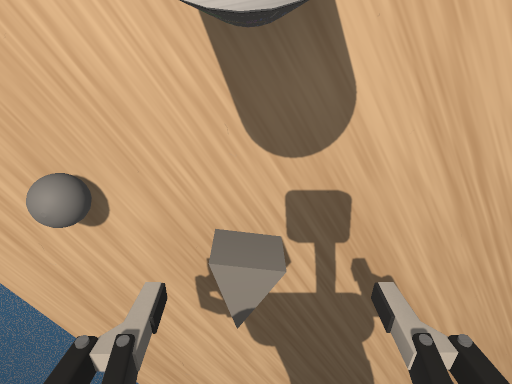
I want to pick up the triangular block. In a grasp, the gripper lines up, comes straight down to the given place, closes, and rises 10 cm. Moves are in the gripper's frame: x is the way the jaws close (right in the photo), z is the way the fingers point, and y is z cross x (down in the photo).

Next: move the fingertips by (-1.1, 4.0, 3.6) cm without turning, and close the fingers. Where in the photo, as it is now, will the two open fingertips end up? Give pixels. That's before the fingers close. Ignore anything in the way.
(171, 294) and (324, 293)

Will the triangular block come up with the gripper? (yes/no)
no

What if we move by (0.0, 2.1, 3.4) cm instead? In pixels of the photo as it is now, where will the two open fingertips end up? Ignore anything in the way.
(184, 273) and (346, 273)

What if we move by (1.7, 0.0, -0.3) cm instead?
(200, 294) and (409, 294)
